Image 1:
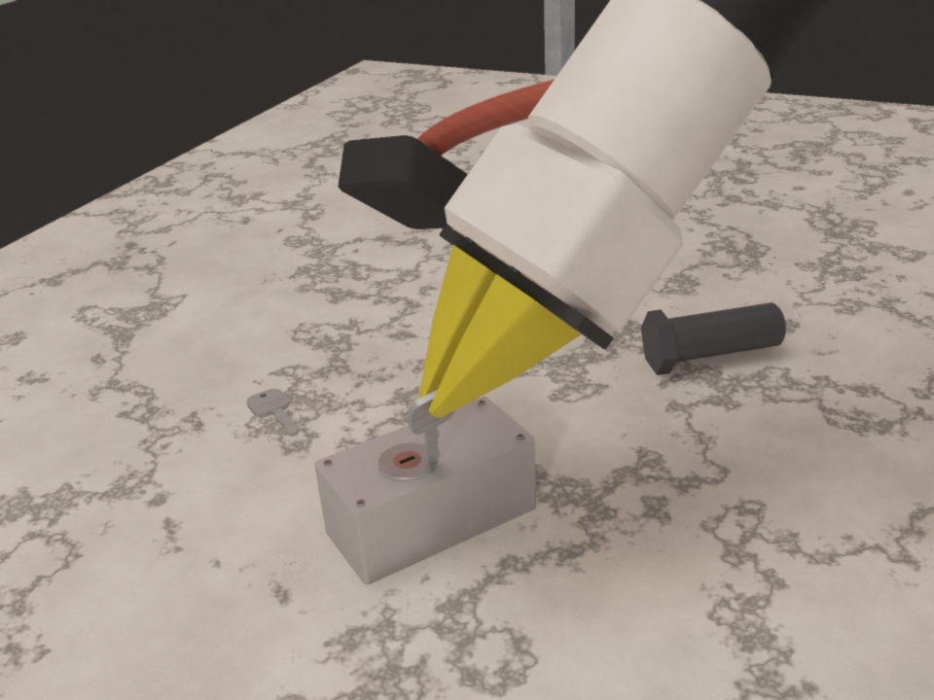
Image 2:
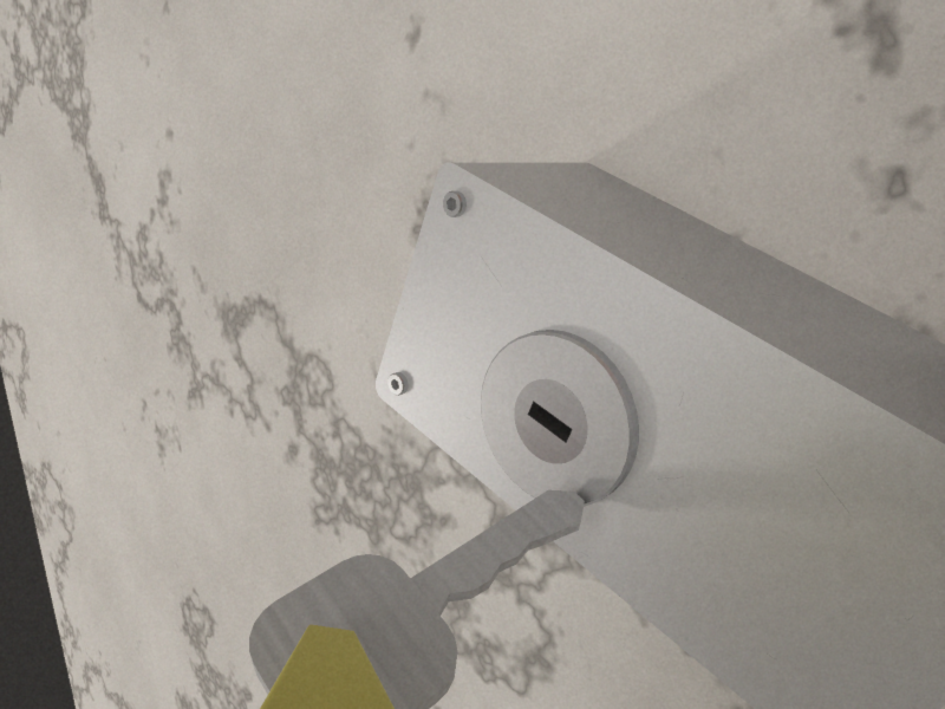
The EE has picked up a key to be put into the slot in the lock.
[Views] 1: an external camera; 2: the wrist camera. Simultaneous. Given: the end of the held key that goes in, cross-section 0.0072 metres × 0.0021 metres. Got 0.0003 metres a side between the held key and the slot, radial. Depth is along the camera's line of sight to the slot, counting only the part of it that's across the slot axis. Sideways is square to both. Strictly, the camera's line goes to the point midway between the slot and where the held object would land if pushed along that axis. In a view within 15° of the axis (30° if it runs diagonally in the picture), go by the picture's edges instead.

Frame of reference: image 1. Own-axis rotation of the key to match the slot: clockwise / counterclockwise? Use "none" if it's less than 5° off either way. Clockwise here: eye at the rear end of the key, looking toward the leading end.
none
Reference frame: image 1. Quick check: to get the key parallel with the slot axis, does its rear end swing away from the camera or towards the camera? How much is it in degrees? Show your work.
If it were straight, the key would be seen about 53° from end-on
It's seen about 32° from end-on
Its rear end leans 53 - 32 = 21° towards the camera, so its leading end points away from the camera
So: 21° away
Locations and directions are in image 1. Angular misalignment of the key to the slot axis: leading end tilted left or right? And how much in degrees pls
1° left
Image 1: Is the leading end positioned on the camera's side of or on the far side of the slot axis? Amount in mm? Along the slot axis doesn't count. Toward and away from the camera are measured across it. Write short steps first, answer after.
Image 1: leading end at (433, 460), slot at (407, 459)
Image 2: leading end at (578, 500), slot at (549, 421)
Let g be the gap along the axis, d the offset away from image 1's camera, and s the offset to the right in image 1
s ≈ 12.0 mm
In image 1 it looks -1.4 mm out along the axis: 0.8 g + 0.61 d - 0.01 s = -1.4
In image 2 it looks 1.1 mm out along the axis: 0.61 g - 0.78 d - 0.13 s = 1.1
Solving: g = 0.6 mm, d = -2.9 mm
So: 2.9 mm to the camera's side
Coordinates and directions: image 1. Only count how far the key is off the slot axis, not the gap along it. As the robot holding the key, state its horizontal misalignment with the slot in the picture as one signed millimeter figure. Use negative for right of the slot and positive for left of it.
-12.0 mm
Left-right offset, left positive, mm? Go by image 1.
-12.0 mm
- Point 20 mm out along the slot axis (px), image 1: (403, 424)
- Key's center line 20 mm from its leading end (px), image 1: (432, 435)
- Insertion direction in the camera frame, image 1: [0.06, 0.85, 0.52]
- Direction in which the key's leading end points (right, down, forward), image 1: [0.00, 0.63, 0.78]
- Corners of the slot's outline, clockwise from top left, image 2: (533, 400), (572, 429), (566, 443), (527, 414)
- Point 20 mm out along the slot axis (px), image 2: (464, 460)
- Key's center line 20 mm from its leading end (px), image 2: (473, 570)
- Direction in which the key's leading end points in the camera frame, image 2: [0.78, -0.38, 0.50]
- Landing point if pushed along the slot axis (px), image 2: (580, 499)
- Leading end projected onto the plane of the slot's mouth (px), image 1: (433, 461)
